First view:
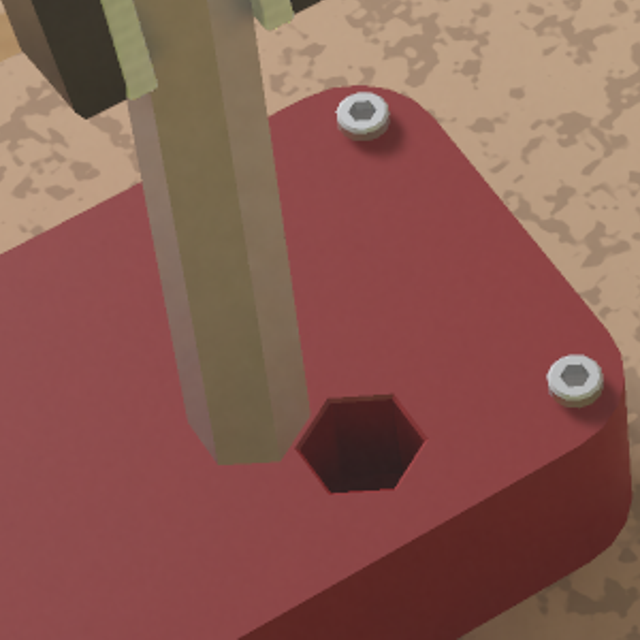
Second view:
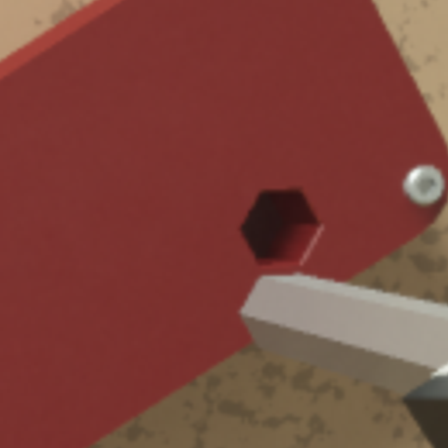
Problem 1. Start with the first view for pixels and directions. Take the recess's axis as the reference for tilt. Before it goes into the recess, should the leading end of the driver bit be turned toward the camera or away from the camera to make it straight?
toward
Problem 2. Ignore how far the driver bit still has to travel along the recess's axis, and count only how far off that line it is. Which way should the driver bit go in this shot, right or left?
It should go right.
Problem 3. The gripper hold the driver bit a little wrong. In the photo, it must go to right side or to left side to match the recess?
Right side
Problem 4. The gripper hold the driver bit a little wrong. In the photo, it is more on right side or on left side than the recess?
Left side
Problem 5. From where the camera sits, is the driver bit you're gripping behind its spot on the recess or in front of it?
In front
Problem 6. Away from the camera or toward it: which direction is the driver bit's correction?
Away from the camera.
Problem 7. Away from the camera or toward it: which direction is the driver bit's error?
Toward the camera.
